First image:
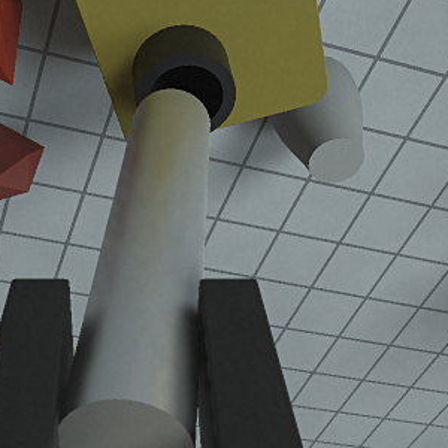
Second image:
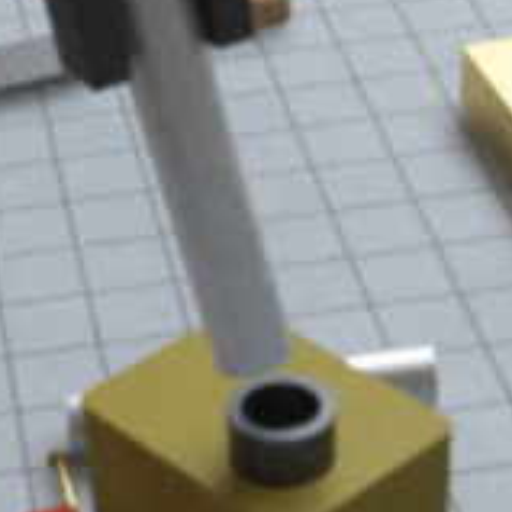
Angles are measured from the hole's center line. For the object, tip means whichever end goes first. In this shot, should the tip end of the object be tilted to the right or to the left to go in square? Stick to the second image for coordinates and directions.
It should be tilted to the left.

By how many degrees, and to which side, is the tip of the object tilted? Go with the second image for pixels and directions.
13° to the right

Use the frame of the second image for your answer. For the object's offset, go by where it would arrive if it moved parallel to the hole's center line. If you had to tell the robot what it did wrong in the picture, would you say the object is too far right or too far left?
I'd say it's too far left.

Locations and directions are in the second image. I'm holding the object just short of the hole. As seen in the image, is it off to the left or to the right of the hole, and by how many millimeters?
To the left, 5.1 mm

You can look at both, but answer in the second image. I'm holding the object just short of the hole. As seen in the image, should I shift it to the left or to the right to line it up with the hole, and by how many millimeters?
To the right, 5.1 mm

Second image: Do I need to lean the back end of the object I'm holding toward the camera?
Yes.

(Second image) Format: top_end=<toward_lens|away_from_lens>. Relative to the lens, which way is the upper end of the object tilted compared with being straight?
top_end=away_from_lens

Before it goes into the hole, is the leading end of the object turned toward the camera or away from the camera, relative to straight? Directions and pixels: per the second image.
toward
